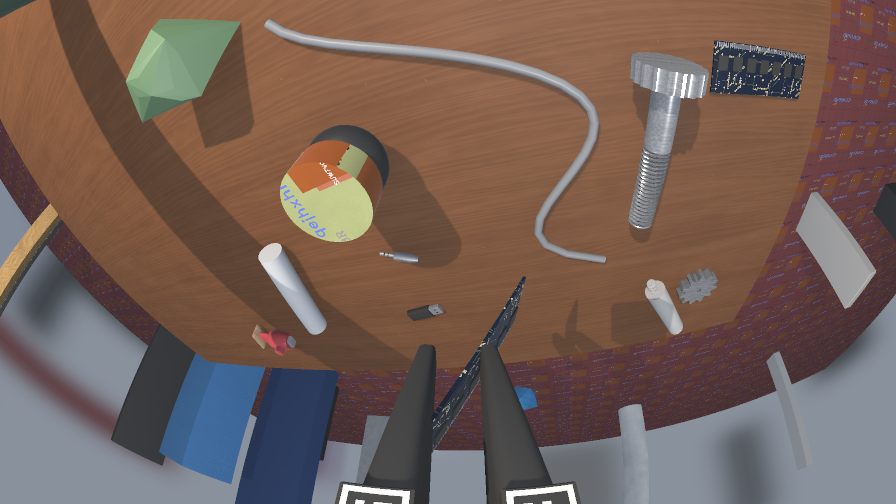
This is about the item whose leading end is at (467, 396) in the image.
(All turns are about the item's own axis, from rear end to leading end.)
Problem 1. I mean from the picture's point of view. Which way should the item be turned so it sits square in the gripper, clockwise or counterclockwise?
counterclockwise
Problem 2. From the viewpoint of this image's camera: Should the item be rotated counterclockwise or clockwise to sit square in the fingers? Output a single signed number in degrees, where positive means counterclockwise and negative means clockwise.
+30
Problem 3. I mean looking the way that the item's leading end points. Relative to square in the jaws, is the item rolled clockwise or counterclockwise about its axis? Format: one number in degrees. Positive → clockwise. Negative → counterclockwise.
+30
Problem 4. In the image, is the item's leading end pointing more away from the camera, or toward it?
away
